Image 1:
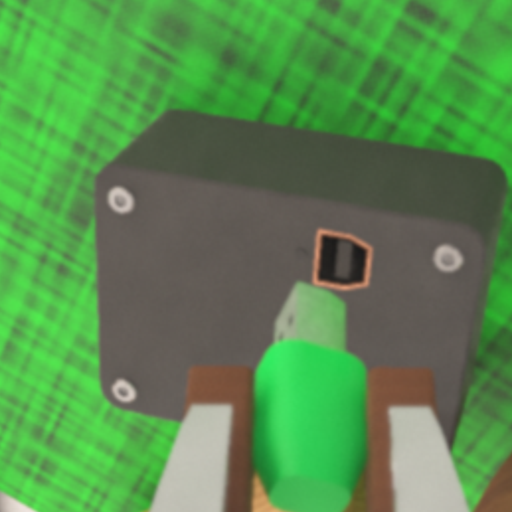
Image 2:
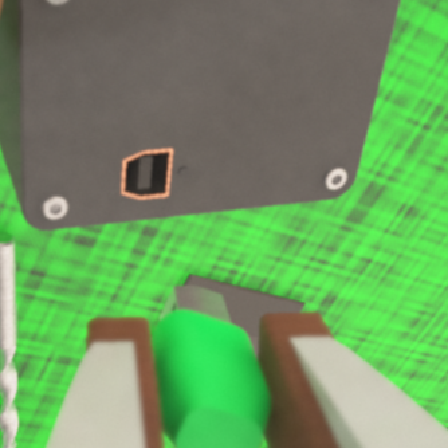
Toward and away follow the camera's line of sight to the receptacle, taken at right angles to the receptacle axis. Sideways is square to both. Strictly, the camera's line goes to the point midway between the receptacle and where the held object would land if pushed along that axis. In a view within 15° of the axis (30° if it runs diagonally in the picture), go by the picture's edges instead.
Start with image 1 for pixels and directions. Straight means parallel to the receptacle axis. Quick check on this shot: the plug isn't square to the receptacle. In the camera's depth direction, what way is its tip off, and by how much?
Toward the camera, 7°
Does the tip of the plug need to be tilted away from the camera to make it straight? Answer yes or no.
yes
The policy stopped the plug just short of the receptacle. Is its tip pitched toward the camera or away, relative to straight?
Its tip is pitched toward the camera.
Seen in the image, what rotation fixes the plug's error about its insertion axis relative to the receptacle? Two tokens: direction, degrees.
anticlockwise 20
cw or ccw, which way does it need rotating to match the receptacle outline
ccw
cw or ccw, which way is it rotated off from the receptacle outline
cw
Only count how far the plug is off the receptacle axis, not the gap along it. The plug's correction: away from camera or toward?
Away from the camera.
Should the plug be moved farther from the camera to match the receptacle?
Yes
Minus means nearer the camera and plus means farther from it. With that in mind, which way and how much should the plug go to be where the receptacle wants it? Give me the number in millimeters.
+7.3 mm
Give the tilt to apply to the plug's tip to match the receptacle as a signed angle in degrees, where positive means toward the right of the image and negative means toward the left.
+18°
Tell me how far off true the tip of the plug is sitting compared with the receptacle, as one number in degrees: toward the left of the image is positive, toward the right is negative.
18°
